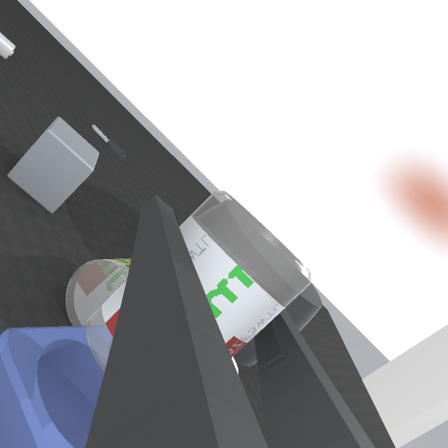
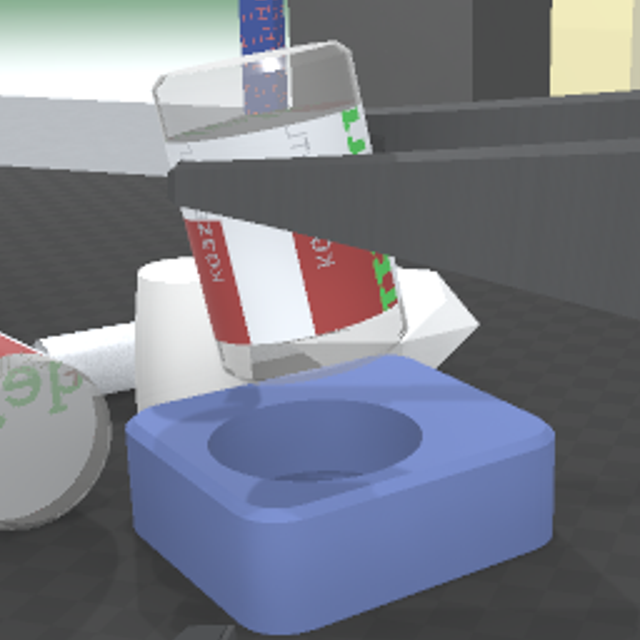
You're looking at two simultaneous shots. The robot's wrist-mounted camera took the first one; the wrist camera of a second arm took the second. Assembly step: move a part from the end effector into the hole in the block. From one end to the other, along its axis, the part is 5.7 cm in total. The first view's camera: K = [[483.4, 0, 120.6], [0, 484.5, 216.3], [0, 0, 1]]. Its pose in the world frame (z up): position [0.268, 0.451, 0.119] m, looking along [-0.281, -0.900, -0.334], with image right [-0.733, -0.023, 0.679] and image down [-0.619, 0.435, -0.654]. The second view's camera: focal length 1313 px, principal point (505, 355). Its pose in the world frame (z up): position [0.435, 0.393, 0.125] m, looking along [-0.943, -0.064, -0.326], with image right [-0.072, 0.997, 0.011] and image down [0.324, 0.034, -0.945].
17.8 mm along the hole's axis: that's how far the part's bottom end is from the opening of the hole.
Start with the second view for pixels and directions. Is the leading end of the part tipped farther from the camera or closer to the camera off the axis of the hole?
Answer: Closer
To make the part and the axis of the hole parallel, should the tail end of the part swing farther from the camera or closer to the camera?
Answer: Closer
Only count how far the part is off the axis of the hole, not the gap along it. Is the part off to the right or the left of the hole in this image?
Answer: The right
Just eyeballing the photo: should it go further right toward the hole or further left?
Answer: It should go further left.
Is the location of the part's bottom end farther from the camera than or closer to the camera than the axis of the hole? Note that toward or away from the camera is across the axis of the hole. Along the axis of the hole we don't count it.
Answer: Closer
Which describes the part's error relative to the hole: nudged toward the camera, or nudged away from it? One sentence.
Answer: It's nudged toward the camera.
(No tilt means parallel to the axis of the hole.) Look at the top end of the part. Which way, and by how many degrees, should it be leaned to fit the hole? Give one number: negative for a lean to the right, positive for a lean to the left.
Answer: -10°
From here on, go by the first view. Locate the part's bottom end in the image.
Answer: (126, 366)
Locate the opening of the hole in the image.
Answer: (90, 396)
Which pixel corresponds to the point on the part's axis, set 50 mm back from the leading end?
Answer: (247, 249)
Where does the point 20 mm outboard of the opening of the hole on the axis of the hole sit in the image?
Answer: (134, 361)
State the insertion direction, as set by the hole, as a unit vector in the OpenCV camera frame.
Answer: [-0.68, 0.65, 0.33]
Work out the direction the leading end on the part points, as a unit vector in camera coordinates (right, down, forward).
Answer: [-0.68, 0.71, 0.15]
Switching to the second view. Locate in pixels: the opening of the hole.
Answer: (316, 437)
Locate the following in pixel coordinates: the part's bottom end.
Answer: (318, 355)
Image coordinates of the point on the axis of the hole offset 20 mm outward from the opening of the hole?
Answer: (312, 342)
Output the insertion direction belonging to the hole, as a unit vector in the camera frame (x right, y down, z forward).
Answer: [-0.01, 0.95, 0.33]
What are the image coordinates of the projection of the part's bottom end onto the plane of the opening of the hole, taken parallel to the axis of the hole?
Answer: (321, 439)
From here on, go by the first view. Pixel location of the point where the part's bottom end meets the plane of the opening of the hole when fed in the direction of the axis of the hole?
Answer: (88, 397)
